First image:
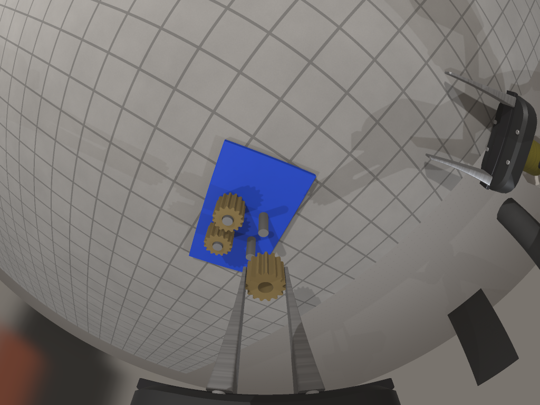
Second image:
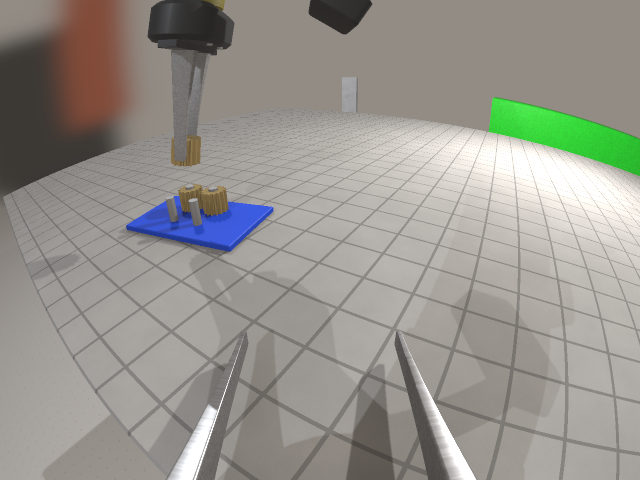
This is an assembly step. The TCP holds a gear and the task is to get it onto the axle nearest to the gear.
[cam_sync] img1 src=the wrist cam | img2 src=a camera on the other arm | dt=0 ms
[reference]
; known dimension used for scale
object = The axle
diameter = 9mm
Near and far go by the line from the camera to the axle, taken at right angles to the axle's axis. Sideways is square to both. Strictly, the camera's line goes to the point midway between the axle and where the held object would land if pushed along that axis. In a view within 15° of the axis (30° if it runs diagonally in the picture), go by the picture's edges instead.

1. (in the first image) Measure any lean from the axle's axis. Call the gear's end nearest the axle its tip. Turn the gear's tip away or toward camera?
toward
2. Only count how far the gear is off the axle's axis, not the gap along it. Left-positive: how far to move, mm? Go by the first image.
1.8 mm
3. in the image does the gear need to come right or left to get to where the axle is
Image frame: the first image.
left
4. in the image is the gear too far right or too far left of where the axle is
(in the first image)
too far right
